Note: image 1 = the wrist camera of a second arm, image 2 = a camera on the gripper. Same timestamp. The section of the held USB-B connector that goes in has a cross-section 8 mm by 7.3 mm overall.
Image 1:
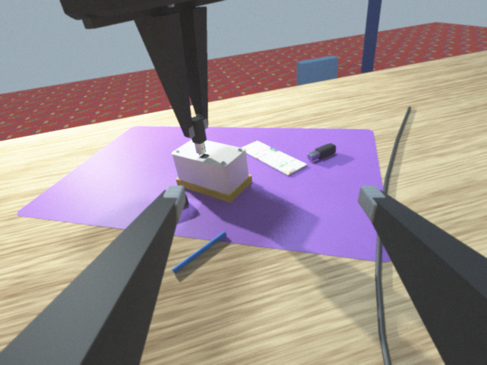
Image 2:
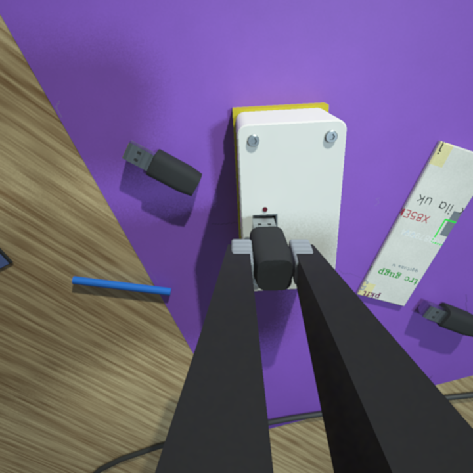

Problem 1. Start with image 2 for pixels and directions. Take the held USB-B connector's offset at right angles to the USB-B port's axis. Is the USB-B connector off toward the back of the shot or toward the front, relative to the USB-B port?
Toward the front
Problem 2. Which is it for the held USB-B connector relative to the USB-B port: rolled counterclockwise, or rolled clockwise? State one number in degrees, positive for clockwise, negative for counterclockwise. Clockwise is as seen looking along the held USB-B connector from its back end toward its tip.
3
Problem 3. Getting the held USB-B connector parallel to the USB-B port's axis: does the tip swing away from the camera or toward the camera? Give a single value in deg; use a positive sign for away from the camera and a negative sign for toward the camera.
0
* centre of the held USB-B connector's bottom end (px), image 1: (201, 152)
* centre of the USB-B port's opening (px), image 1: (204, 156)
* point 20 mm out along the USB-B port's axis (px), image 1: (200, 137)
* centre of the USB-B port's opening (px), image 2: (265, 224)
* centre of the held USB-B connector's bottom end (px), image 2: (262, 227)
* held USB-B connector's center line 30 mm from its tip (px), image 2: (272, 267)
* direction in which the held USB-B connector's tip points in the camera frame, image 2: [-0.04, -0.44, 0.90]
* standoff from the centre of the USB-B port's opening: 4.6 mm
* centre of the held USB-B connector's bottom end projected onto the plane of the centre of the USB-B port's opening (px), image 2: (261, 222)
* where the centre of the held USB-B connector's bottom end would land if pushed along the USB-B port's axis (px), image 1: (202, 156)
